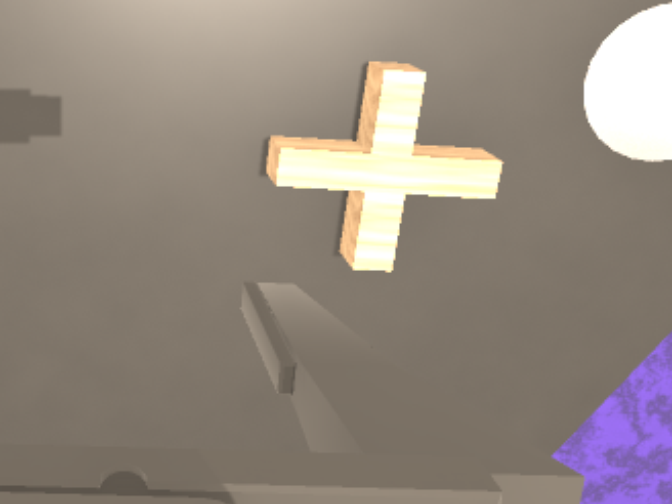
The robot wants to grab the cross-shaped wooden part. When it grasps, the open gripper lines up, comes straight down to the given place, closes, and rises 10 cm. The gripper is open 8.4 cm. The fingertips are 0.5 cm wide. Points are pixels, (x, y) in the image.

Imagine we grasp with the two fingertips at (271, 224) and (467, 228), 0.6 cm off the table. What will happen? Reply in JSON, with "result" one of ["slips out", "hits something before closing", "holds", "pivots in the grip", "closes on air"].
{"result": "holds"}
